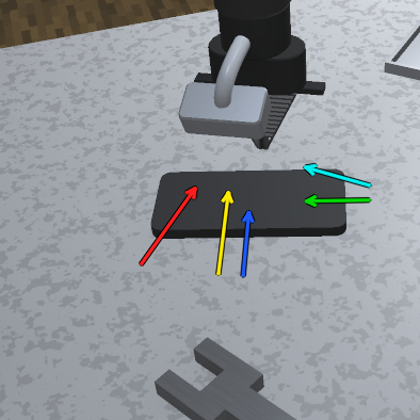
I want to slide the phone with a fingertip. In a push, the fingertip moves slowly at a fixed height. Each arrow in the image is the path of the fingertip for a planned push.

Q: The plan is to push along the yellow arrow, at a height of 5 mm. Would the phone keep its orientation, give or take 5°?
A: No.
